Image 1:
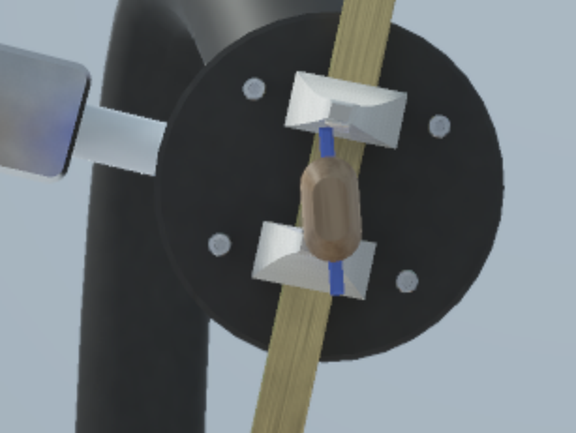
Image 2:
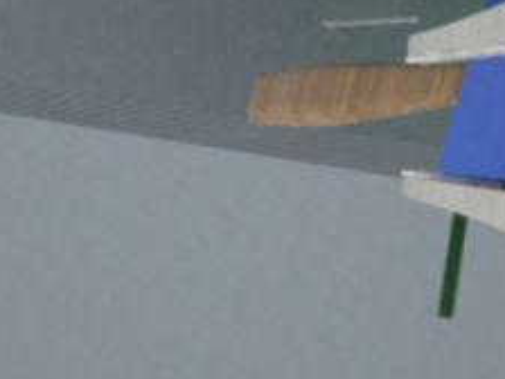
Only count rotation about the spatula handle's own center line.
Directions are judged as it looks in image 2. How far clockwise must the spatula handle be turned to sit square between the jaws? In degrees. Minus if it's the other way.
-16
